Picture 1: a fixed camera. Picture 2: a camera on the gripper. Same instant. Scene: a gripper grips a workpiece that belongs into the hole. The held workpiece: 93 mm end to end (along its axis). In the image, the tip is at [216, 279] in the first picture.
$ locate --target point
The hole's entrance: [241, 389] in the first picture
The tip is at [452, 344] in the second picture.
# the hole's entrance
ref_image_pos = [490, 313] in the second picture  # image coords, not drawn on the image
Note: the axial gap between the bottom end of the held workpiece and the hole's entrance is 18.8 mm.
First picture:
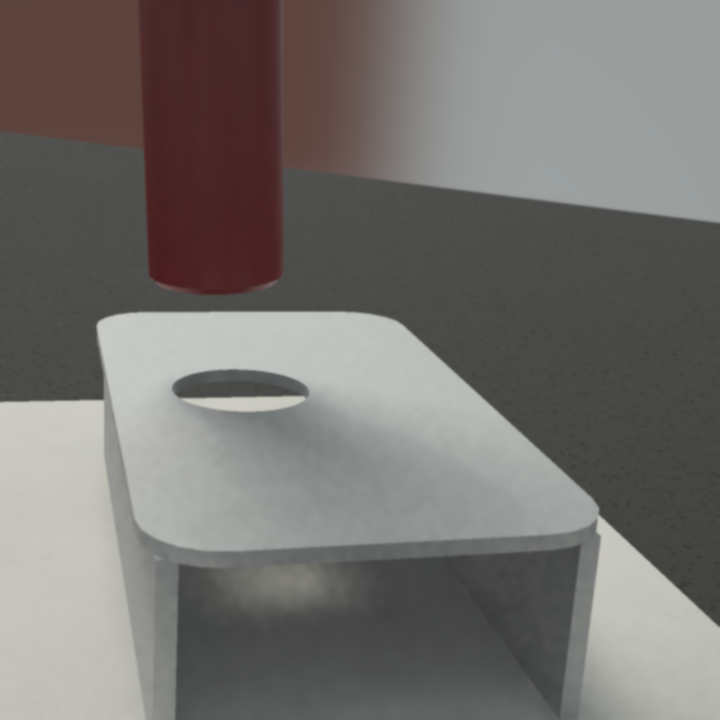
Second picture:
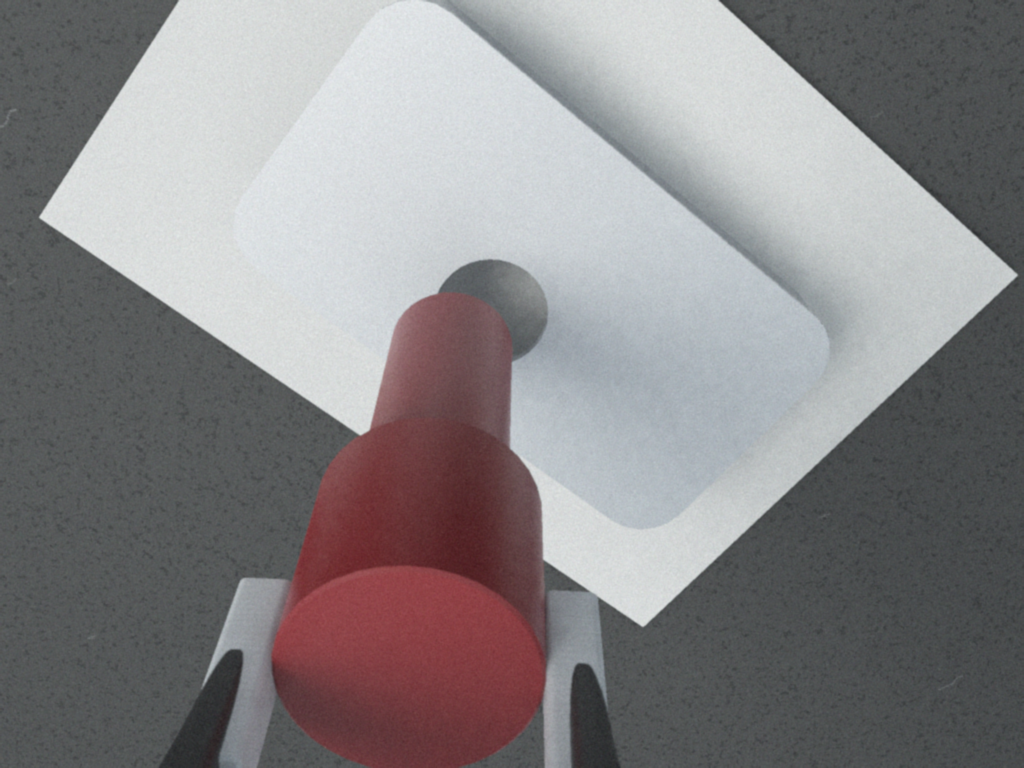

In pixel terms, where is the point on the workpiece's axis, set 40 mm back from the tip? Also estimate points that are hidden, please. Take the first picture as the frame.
[212, 51]
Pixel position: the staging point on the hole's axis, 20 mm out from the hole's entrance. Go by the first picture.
[245, 281]
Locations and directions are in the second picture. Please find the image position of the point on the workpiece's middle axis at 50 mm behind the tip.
[433, 485]
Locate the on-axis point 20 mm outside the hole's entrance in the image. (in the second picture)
[489, 351]
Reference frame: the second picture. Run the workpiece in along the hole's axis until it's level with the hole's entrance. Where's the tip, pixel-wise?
[455, 310]
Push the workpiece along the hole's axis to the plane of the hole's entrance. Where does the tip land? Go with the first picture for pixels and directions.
[213, 378]
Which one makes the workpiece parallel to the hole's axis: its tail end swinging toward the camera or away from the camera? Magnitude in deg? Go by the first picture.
away, 2°
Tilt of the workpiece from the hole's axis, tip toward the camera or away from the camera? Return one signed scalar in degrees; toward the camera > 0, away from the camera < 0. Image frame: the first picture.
-2
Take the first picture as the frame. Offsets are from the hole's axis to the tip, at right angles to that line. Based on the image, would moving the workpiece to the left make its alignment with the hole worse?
Yes
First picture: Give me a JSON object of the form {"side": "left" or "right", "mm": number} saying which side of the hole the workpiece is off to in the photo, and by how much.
{"side": "left", "mm": 5}
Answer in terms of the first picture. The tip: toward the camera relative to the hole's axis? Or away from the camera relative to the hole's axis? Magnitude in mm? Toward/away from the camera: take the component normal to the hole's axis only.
away, 6 mm
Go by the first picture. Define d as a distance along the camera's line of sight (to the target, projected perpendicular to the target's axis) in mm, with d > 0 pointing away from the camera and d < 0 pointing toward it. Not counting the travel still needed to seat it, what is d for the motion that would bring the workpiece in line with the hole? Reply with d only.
-6
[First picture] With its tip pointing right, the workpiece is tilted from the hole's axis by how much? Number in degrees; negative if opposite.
3
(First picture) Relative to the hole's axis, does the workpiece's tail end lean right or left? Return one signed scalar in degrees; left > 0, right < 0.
3
